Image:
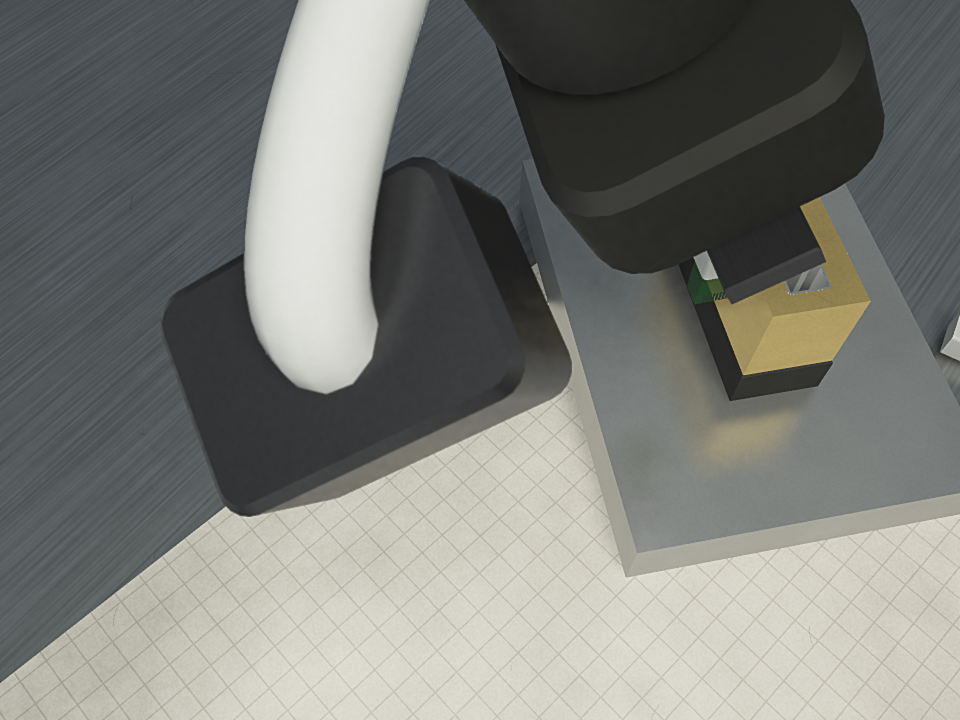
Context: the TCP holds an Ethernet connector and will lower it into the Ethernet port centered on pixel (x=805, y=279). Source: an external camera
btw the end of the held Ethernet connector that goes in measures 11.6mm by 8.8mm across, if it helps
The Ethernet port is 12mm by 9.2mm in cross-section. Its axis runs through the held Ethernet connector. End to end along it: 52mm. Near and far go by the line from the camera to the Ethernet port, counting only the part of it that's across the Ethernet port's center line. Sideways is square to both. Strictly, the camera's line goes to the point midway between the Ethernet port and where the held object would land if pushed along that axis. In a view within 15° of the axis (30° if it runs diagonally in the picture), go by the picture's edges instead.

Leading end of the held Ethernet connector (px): [709, 292]
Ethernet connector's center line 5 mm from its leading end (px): [713, 281]
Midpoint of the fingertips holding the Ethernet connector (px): [744, 204]
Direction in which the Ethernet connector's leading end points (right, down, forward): [0.00, 0.51, 0.86]
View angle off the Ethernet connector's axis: 37°
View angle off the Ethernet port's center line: 40°
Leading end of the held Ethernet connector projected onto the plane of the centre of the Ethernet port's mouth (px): [708, 294]
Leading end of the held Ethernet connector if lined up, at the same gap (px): [807, 277]

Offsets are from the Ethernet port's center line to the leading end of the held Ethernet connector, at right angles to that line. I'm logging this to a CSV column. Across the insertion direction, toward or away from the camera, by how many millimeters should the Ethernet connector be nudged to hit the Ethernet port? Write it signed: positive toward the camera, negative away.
-19

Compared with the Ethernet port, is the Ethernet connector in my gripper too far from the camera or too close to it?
It's too close to the camera.

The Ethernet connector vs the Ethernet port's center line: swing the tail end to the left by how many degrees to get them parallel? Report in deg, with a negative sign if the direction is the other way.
-1

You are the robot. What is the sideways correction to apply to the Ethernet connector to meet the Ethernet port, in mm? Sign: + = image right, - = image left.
+23 mm
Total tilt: 1°
